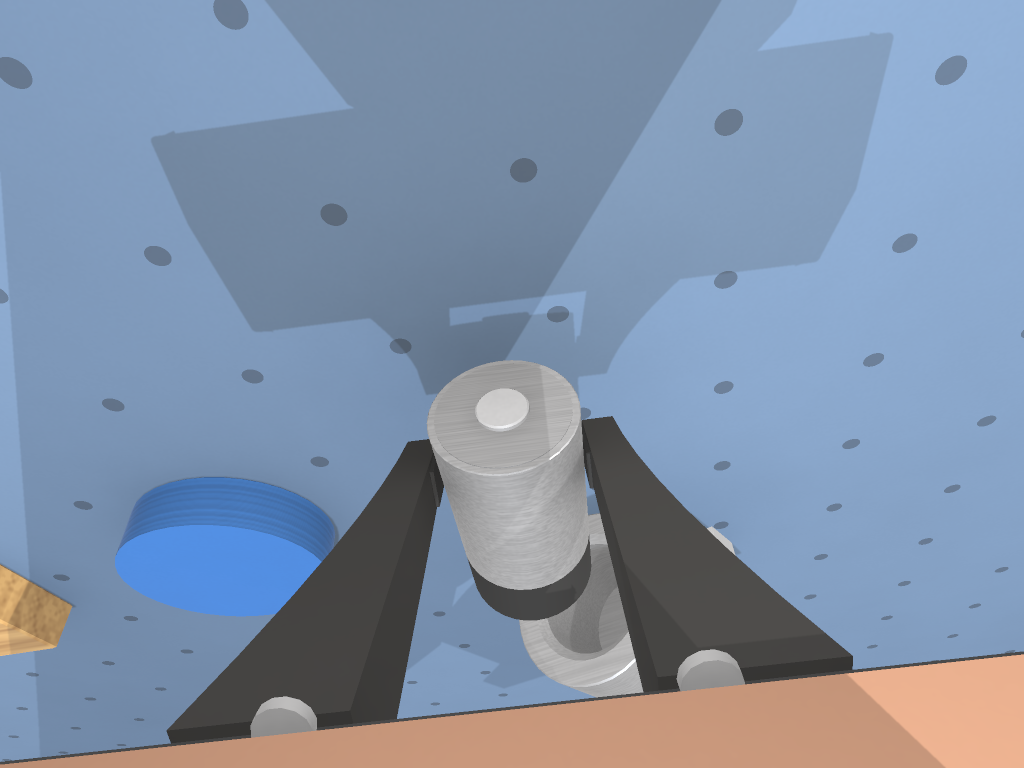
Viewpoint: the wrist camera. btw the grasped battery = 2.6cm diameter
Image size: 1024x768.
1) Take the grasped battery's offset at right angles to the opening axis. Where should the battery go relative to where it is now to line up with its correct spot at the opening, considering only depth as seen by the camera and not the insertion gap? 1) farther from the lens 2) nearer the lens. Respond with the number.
1

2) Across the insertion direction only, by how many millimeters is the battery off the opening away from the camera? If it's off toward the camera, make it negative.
-3 mm

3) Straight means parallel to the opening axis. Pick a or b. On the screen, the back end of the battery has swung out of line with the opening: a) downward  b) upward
b

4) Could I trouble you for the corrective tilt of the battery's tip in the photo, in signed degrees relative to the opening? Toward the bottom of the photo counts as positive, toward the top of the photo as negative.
-23°

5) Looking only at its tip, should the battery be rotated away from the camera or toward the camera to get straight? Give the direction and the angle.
Toward the camera, 23°

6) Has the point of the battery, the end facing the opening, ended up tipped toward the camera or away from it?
Away from it
